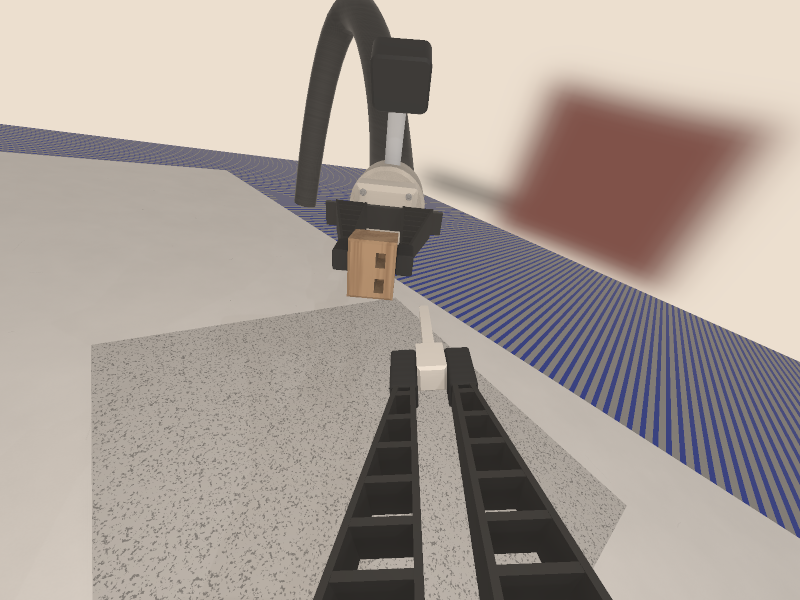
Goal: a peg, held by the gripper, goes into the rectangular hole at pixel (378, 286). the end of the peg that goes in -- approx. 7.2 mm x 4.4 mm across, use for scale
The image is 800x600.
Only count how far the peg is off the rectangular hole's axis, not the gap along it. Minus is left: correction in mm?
-23 mm
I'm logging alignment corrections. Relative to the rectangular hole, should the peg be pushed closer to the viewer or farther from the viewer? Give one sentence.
It should be pushed closer to the viewer.
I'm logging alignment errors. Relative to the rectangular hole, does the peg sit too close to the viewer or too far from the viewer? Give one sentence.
It sits too far from the viewer.
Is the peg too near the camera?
No
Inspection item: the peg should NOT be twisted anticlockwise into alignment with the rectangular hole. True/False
True
